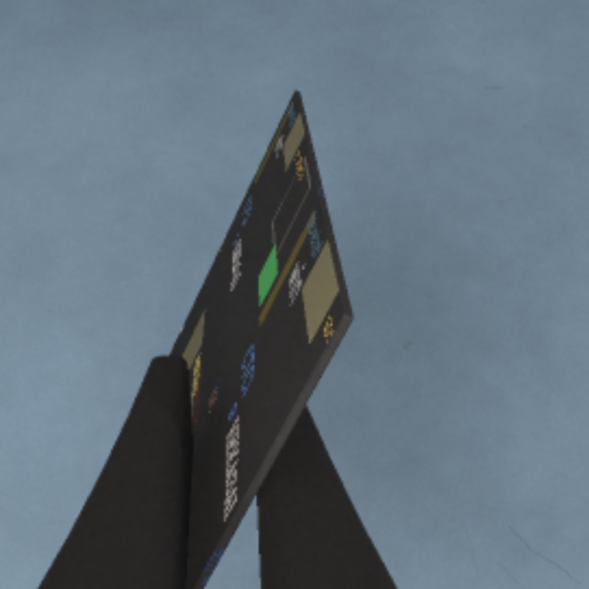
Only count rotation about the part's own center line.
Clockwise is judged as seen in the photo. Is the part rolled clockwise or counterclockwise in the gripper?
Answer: clockwise
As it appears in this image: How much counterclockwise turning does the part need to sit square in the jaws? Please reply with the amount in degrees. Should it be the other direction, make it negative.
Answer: +26
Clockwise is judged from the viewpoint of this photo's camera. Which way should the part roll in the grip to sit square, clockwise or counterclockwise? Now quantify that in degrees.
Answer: counterclockwise, 26°
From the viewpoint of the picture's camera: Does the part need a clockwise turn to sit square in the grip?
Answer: no
